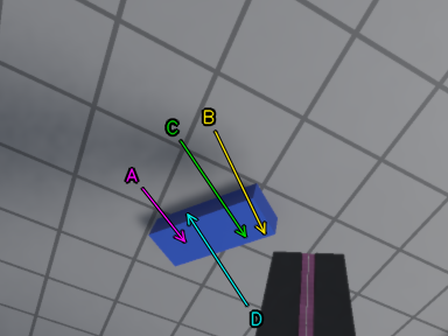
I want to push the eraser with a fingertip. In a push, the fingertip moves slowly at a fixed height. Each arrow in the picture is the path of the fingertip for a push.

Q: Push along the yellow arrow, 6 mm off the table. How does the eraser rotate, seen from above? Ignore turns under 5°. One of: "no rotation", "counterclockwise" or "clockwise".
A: clockwise
